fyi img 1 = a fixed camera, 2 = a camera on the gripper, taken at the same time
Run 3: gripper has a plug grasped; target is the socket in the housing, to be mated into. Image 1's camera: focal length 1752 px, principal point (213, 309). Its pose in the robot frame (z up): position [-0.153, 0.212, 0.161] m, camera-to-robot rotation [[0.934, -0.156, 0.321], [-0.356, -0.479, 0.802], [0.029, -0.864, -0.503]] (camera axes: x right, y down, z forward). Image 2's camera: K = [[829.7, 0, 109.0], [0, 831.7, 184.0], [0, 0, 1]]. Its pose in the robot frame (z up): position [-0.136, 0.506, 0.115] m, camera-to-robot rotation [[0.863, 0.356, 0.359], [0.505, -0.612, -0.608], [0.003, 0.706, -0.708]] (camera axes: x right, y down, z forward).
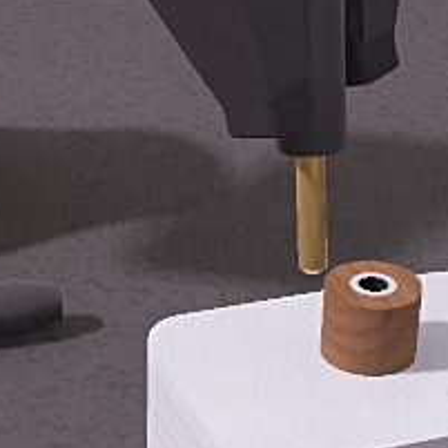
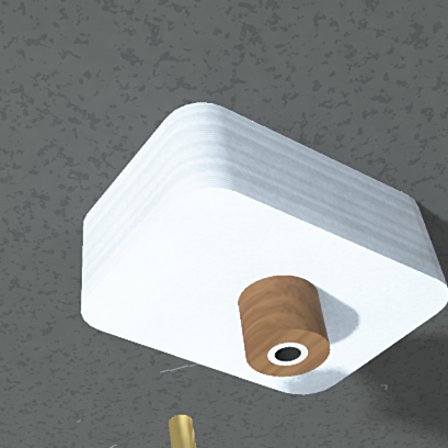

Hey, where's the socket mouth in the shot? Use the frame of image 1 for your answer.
(373, 284)
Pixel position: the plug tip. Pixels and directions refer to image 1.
(313, 269)
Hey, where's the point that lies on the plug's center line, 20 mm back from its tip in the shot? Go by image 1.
(309, 131)
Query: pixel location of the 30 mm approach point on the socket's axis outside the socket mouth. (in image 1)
(389, 98)
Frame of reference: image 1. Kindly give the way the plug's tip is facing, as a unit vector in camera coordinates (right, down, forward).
[0.05, 0.91, 0.40]
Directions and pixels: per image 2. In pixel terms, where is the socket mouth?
(287, 354)
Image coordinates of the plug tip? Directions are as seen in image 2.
(180, 419)
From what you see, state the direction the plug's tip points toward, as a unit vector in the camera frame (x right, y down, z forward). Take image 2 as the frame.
[-0.05, -0.61, 0.79]
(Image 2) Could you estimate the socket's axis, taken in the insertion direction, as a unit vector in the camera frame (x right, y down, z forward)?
[0.00, -0.71, 0.71]
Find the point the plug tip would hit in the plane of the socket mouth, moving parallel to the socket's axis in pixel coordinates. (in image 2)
(176, 361)
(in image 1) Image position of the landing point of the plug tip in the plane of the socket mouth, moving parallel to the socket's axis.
(308, 339)
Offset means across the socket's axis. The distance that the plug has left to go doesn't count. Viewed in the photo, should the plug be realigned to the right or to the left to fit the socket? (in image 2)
Right
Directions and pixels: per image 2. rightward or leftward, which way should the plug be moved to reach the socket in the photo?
rightward
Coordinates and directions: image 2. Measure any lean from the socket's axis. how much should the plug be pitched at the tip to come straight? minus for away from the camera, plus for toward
+7°
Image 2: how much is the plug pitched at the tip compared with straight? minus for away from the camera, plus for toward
-7°
